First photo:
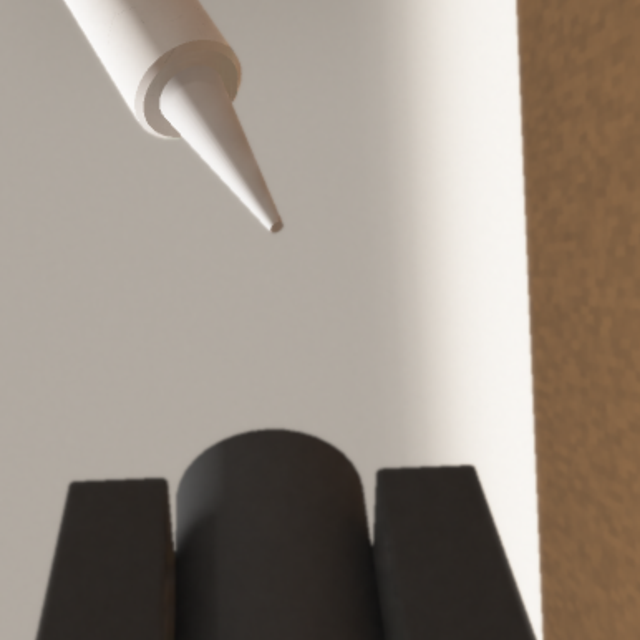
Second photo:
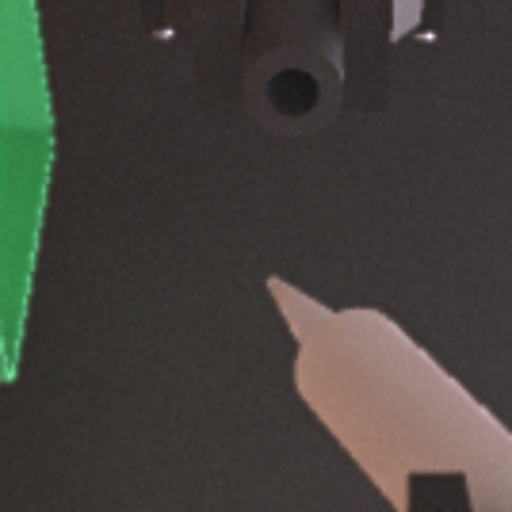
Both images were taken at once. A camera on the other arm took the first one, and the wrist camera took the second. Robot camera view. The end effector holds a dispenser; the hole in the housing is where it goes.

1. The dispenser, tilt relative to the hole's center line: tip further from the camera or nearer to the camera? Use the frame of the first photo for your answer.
further

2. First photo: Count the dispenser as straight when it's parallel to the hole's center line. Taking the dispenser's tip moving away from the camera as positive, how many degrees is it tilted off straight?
17°

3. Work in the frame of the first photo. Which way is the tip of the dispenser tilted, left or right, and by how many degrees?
Right, 22 degrees

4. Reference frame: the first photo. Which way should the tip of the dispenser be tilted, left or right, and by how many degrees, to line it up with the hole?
Left, 22 degrees

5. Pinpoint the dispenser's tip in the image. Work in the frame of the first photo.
(276, 227)

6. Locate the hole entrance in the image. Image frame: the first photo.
(269, 502)

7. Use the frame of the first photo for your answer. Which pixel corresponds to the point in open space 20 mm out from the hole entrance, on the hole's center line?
(262, 390)

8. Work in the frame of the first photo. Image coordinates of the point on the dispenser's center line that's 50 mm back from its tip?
(138, 13)

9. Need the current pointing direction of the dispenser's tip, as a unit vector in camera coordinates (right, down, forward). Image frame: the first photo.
[0.41, 0.77, -0.48]

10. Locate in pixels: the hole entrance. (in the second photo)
(292, 93)

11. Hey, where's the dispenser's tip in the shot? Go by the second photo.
(273, 282)

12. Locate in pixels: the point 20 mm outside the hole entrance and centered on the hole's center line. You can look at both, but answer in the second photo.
(292, 153)

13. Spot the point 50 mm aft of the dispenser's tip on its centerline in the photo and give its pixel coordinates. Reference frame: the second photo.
(406, 423)

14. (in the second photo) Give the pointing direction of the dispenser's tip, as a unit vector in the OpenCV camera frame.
[-0.41, -0.54, 0.74]

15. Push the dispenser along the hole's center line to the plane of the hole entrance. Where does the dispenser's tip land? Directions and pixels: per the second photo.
(275, 92)

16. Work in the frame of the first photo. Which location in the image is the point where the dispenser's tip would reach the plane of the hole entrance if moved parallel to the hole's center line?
(301, 500)
